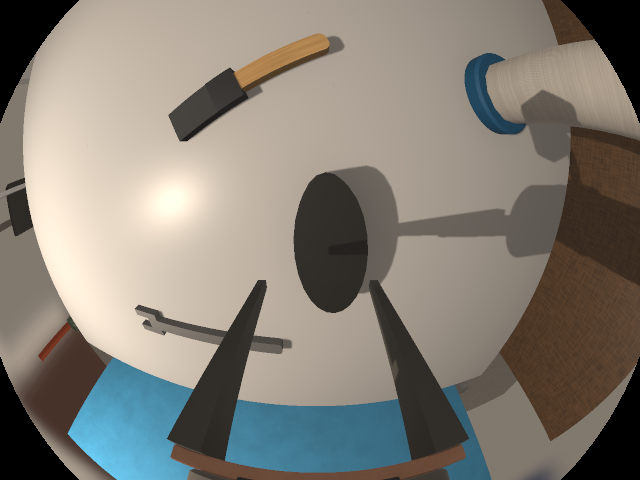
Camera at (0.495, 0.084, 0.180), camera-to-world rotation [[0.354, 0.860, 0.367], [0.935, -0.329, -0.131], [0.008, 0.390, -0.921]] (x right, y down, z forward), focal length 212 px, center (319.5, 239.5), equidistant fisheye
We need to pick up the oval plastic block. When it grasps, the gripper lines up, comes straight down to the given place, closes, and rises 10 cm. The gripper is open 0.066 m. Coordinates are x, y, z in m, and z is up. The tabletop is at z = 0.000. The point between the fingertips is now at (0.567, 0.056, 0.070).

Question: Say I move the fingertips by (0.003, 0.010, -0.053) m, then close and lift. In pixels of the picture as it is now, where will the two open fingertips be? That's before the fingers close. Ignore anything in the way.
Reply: (292, 247) and (368, 247)

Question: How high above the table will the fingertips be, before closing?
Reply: 0.017 m

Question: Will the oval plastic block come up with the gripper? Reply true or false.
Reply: true

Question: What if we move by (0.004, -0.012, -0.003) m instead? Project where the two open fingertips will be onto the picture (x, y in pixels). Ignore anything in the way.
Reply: (255, 289) and (352, 290)

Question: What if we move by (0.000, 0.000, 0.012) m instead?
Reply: (262, 294) and (372, 294)

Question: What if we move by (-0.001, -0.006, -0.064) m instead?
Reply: (274, 244) and (347, 244)
